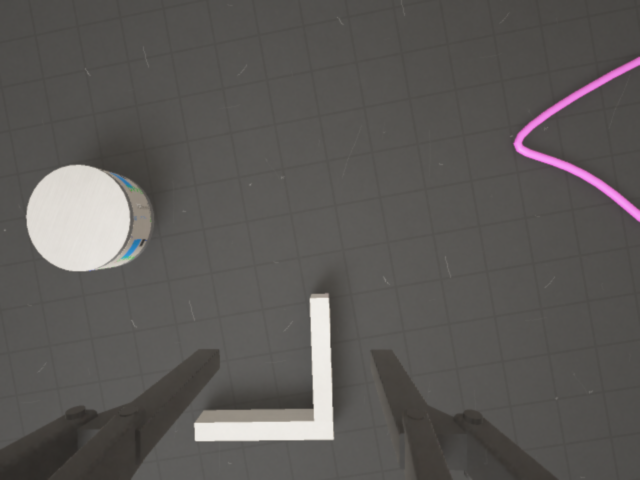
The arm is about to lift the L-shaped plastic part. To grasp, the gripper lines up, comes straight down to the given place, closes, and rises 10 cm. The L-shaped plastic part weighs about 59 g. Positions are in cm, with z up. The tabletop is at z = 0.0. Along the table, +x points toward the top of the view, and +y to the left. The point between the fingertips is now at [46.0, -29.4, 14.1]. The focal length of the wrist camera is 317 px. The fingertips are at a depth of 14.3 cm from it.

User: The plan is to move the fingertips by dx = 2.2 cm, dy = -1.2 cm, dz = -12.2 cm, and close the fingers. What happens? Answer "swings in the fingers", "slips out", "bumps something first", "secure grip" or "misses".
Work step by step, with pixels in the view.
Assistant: Open fingertips: [285, 275] and [367, 275]
Their height above the table: 1.9 cm
Way in: clear.
Between the pads: nothing. They close 1.4 cm to the side of it.
Answer: misses

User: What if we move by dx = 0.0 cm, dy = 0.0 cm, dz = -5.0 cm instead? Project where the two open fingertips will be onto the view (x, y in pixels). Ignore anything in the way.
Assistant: [248, 327] and [360, 327]

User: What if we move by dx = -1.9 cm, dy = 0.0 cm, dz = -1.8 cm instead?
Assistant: [232, 382] and [365, 383]

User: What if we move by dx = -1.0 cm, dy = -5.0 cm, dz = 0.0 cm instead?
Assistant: [329, 382] and [483, 383]

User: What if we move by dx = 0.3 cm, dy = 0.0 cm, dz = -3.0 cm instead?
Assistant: [239, 331] and [363, 331]
